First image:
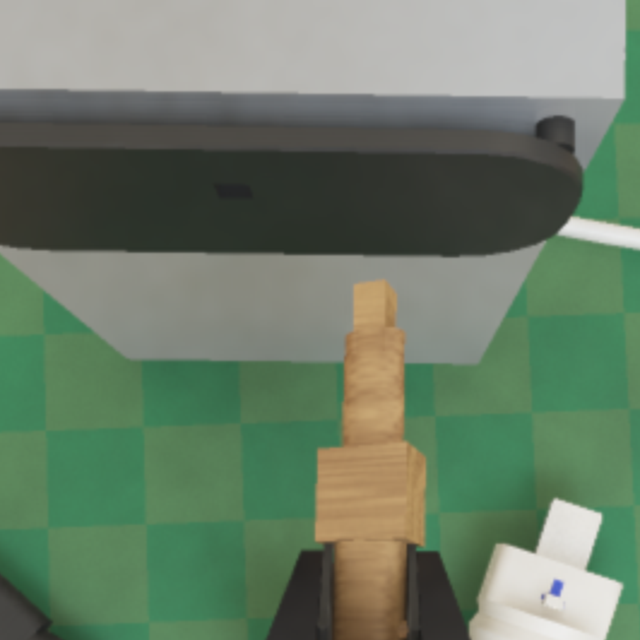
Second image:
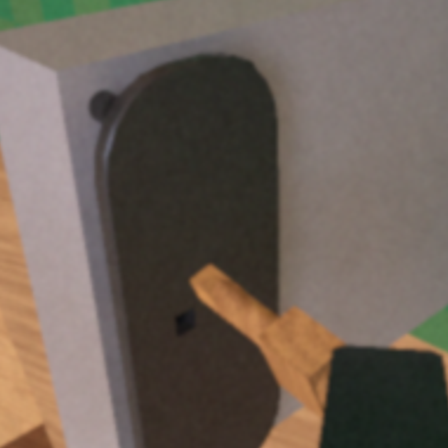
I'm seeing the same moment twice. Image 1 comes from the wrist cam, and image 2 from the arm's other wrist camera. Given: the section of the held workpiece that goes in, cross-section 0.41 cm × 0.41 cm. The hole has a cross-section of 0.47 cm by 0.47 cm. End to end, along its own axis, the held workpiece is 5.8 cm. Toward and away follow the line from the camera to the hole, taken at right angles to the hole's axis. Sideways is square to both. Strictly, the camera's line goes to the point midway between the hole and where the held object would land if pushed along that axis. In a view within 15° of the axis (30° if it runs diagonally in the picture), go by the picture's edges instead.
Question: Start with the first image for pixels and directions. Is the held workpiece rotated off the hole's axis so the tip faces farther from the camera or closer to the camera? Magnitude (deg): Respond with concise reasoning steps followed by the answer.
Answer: If it were straight, the held workpiece would be seen about 73° from end-on
It's seen about 65° from end-on
Its tail end leans 73 - 65 = 8° closer to the camera, so its tip points farther from the camera
So: Farther, 8°

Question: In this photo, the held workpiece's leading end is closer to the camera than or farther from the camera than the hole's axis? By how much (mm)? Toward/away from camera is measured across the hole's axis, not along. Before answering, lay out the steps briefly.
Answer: The first image: tip at [375, 288], hole at [233, 191]
The second image: tip at [204, 280], hole at [185, 322]
Let g be the gap along the axis, d the offset away from the first image's camera, and s the offset to the right in the first image
s ≈ 18.5 mm
In the first image it looks 10.0 mm out along the axis: 0.93 g + 0.38 d - 0.03 s = 10.0
In the second image it looks -7.1 mm across the axis (down is positive): -0.71 d - 0.71 s = -7.1
Solving: g = 14.8 mm, d = -8.5 mm
So: Closer, 8.5 mm

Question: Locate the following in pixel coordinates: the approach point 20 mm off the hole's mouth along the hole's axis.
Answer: [230, 340]

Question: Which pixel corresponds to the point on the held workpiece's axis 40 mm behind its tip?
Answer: [369, 608]

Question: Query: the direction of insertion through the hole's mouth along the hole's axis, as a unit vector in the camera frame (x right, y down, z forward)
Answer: [0.01, -1.00, 0.05]

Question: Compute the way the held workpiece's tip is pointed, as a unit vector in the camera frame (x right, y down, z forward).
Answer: [0.02, -0.98, 0.19]

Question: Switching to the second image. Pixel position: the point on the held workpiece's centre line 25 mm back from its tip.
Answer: [303, 358]

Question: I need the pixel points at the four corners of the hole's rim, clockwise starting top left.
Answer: [174, 317], [194, 306], [196, 327], [176, 337]

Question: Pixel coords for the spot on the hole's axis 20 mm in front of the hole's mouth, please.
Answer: [261, 369]

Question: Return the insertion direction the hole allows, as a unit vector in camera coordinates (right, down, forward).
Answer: [-0.78, -0.41, 0.48]

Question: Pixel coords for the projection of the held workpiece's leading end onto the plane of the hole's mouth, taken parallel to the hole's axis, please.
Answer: [144, 246]

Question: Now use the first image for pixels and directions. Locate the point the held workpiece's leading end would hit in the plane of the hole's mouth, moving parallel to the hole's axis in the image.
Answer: [377, 171]

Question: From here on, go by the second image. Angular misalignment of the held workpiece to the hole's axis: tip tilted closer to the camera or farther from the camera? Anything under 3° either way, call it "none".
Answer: Farther

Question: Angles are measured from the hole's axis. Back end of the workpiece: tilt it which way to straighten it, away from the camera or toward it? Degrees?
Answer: Away from the camera, 5°
